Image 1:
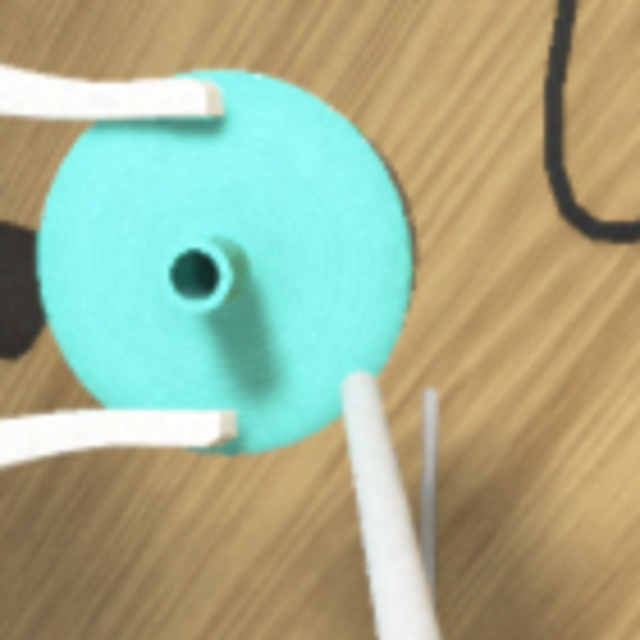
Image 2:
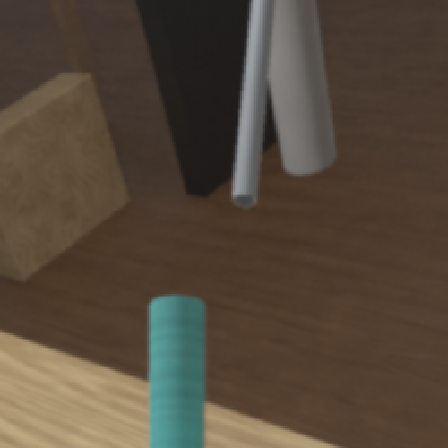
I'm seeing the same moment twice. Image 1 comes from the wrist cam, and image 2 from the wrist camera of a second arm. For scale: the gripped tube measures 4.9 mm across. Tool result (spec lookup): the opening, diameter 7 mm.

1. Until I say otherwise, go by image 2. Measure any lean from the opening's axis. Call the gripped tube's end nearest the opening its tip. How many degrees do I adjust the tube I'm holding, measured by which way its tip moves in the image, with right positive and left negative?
5°
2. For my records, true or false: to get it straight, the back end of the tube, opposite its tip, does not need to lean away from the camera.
True
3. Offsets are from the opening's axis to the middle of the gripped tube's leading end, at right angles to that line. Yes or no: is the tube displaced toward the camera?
No
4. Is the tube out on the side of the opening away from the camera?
Yes
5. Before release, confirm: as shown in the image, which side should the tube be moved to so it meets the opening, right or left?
Left
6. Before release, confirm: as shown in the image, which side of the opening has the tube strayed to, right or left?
Right
